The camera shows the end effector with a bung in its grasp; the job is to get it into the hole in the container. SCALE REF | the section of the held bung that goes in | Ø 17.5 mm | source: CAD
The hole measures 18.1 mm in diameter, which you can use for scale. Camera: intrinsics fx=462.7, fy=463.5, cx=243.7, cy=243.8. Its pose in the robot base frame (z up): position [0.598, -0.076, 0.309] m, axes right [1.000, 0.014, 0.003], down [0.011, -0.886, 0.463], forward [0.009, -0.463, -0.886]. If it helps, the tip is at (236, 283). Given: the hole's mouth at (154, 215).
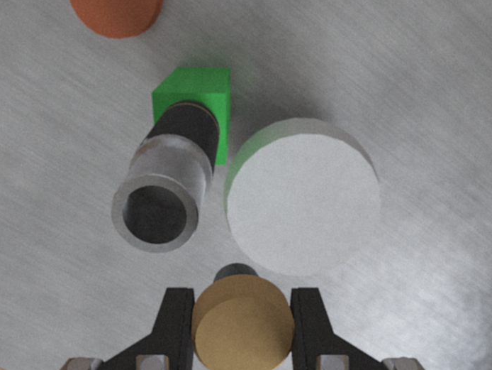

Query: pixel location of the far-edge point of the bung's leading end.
(232, 303)

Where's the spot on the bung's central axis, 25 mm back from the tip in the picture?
(243, 334)

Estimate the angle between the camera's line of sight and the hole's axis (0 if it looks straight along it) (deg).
26 deg

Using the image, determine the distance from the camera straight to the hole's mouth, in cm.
13.3 cm

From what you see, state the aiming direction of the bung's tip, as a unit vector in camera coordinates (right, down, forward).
[-0.08, -0.40, 0.91]

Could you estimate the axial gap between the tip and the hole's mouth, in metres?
0.0078 m

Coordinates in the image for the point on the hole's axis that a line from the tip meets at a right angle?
(149, 227)

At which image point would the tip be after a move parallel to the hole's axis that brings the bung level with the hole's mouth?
(236, 269)

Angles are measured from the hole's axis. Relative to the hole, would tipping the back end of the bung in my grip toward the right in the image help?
No

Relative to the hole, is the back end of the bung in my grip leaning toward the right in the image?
Yes

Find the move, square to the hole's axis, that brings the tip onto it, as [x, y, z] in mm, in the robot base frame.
[-23.3, 17.4, 0.0]

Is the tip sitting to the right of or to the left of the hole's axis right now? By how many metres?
Right, 0.0262 m

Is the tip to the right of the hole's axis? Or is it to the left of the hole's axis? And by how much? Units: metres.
Right, 0.0262 m

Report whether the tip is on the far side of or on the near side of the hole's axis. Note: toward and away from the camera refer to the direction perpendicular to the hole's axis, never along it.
Far side

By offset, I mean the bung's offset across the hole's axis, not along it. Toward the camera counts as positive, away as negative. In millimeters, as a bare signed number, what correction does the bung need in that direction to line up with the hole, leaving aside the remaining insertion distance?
12.5

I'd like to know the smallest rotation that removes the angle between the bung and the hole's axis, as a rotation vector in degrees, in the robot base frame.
[4, -4, 0]

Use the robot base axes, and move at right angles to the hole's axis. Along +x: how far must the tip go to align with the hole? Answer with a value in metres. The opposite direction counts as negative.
-0.0233

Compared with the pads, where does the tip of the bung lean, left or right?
Left

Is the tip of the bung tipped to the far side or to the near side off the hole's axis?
Far side

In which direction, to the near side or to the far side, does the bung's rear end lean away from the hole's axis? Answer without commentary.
Near side
